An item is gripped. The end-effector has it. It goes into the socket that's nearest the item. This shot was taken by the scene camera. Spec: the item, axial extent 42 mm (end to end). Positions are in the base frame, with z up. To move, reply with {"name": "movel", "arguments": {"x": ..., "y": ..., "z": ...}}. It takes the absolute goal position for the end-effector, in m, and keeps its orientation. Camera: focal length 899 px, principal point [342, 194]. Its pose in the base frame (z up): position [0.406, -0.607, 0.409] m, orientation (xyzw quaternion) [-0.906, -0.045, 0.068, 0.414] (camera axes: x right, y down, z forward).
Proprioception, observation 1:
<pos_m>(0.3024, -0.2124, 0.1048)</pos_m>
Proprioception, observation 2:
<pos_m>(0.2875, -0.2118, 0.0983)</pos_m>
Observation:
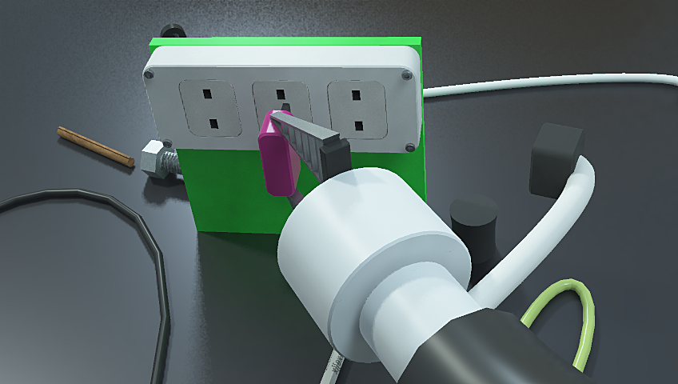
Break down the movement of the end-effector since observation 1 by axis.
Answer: (-0.0149, 0.0006, -0.0065)
